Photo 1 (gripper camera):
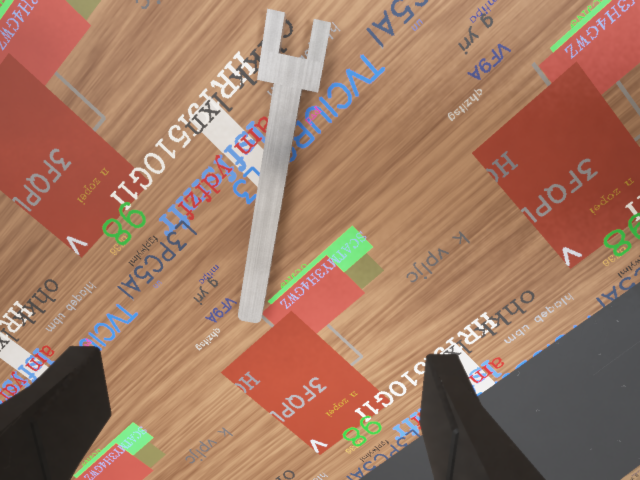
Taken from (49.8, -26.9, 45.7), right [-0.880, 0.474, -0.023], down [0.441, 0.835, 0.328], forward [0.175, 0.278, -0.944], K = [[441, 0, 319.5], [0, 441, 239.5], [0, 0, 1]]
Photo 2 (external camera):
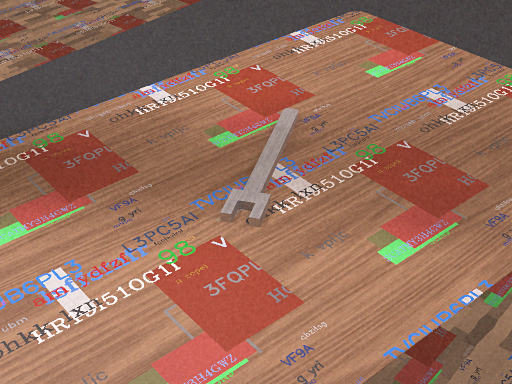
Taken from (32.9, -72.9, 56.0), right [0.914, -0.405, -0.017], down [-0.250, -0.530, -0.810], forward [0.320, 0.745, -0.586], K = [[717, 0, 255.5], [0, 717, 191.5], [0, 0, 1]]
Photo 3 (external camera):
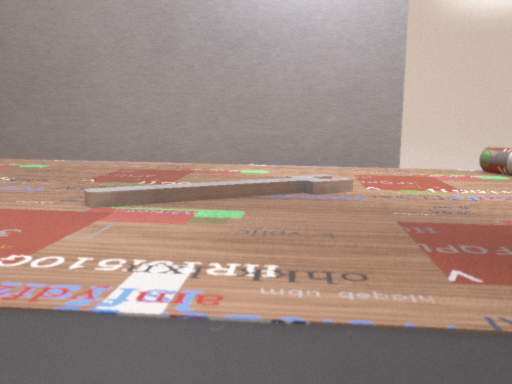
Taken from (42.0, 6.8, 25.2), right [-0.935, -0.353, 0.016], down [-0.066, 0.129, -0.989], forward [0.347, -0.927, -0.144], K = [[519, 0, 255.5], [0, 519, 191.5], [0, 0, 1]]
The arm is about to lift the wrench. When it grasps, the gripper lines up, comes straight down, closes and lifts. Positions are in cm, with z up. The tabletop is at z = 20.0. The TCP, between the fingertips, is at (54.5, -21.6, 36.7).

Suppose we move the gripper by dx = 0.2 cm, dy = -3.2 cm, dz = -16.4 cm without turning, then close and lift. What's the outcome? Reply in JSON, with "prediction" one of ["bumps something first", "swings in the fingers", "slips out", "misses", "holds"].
{"prediction": "holds"}

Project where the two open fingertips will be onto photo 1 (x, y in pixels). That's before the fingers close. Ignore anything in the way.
(206, 161) and (340, 163)

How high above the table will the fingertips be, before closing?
0.4 cm
